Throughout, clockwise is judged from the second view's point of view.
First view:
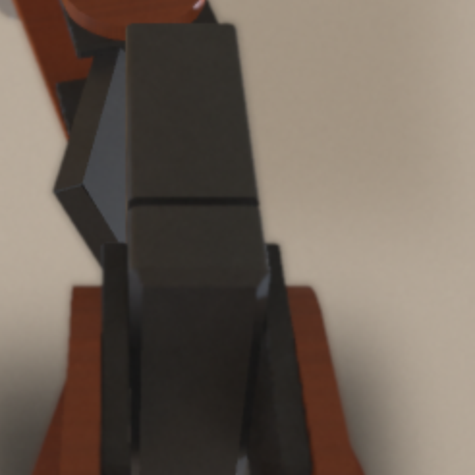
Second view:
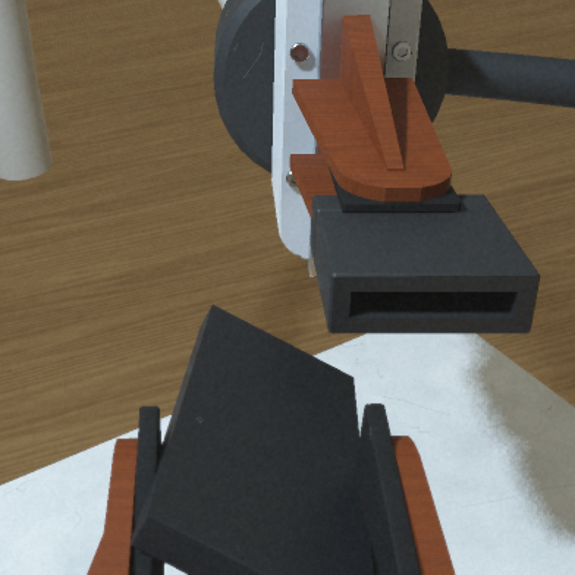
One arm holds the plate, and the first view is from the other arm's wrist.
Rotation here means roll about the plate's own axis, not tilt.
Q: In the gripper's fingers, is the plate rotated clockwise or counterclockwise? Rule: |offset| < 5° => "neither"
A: Clockwise
